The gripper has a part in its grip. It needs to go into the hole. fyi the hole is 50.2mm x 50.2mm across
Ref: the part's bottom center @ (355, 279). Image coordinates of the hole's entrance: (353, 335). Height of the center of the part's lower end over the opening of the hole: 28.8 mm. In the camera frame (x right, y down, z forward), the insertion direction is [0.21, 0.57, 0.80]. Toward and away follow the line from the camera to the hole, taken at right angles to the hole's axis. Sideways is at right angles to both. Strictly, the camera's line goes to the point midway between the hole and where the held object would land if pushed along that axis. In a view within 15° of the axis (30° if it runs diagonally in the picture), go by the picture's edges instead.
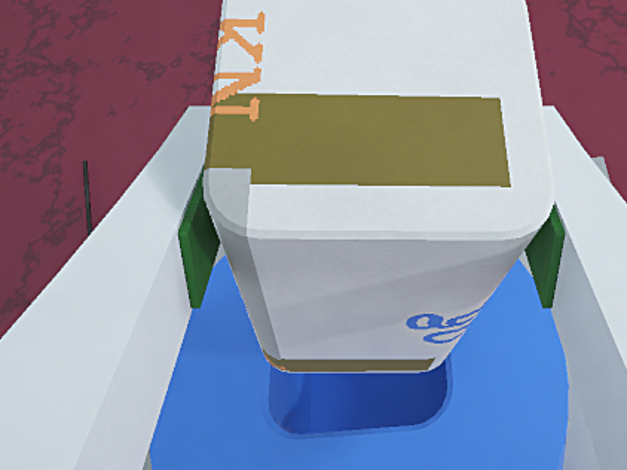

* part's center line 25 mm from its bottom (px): (360, 244)
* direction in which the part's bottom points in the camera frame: [-0.06, 0.47, 0.88]
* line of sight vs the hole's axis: 24°
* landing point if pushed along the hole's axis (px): (378, 322)
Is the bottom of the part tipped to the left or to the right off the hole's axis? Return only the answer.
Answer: left
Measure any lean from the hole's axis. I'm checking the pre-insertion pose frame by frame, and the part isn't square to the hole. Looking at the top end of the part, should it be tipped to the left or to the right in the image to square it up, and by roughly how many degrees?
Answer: To the left, about 10°
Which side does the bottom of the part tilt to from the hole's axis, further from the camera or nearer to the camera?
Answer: further
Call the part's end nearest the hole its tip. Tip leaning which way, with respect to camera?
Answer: Away from the camera.
